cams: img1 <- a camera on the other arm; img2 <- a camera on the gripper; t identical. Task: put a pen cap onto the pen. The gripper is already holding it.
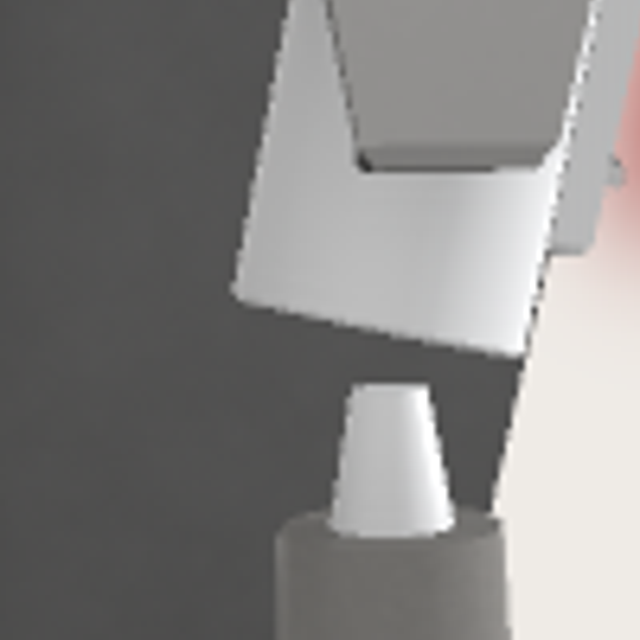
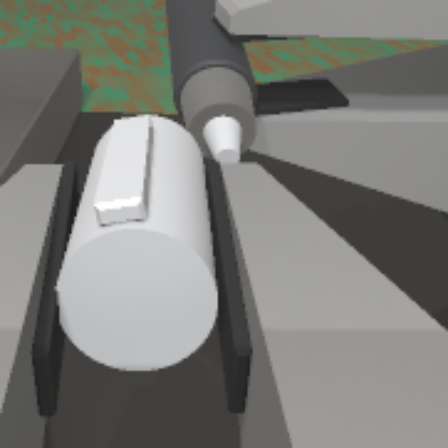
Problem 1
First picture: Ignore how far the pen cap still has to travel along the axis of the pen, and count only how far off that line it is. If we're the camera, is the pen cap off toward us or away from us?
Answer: away from us
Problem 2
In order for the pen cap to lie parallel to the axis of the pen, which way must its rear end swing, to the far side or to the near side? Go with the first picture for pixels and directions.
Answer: near side
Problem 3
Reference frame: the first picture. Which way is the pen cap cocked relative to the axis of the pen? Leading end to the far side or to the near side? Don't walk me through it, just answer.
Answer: near side
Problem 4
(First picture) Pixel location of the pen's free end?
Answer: (389, 388)
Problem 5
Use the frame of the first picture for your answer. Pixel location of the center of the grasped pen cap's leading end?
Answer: (377, 328)
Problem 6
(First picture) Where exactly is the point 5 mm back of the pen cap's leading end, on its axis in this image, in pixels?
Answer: (396, 237)
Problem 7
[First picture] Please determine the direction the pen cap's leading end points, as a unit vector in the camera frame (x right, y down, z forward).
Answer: [-0.21, 0.97, 0.12]
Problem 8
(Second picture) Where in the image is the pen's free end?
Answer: (227, 158)
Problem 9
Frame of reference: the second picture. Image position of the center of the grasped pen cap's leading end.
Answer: (148, 167)
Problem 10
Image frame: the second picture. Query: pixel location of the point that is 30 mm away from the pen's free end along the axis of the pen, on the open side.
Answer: (262, 337)
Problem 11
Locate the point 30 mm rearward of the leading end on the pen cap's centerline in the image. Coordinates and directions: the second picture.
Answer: (136, 301)
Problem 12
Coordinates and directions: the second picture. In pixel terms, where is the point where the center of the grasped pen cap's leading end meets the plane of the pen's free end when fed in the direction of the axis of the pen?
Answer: (147, 158)
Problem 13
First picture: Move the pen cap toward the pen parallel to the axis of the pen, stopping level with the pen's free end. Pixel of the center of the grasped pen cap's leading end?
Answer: (378, 364)
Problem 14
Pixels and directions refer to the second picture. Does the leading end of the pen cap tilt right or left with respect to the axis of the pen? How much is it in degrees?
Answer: right, 1°
